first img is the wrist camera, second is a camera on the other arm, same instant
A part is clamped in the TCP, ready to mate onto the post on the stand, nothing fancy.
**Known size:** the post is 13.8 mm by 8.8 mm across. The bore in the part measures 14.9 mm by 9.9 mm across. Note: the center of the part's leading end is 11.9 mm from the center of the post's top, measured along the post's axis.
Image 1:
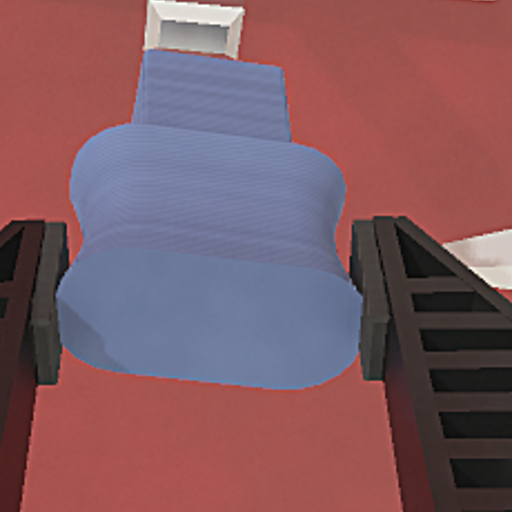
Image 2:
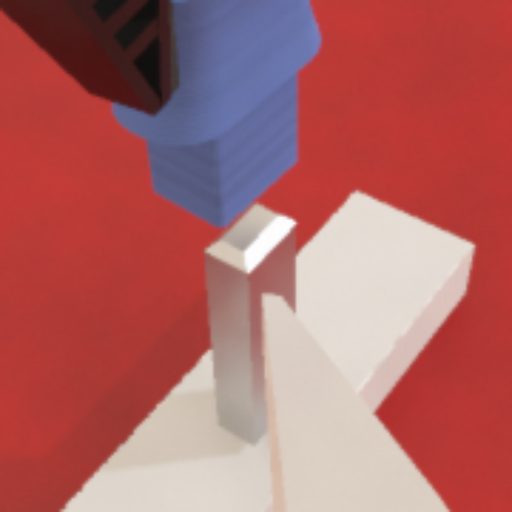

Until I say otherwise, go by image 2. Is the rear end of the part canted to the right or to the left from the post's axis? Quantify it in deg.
Left, 0.7°
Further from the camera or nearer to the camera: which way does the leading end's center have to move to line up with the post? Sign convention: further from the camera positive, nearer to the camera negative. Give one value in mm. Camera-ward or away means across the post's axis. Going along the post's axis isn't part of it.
0.1
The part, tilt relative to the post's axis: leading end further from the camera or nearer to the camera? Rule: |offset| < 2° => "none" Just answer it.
none
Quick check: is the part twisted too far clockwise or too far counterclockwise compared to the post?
clockwise
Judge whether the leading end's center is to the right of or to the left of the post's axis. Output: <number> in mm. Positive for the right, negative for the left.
-3.5
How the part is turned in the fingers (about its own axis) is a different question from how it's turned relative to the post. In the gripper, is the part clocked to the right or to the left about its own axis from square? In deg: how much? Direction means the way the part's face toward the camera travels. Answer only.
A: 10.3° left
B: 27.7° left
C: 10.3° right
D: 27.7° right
A
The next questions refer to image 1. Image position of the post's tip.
[193, 36]
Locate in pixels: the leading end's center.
[206, 99]
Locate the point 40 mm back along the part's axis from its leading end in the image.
[211, 306]
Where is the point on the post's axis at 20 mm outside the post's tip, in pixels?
[192, 115]
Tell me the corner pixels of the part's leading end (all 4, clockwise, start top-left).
[144, 46], [284, 66], [264, 149], [129, 131]
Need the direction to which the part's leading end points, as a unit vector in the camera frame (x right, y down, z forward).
[-0.03, -0.52, 0.85]
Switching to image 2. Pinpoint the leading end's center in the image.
[226, 175]
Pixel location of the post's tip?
[250, 227]
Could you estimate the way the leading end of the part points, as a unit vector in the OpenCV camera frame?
[0.05, 0.65, 0.76]
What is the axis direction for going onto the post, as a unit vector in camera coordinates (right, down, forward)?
[0.04, 0.66, 0.75]
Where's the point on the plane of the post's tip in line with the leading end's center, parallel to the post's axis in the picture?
[229, 229]
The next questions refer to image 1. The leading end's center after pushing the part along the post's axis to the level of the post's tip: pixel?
[206, 53]
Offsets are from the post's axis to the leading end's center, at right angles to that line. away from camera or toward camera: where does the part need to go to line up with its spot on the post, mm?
toward camera, 2.9 mm
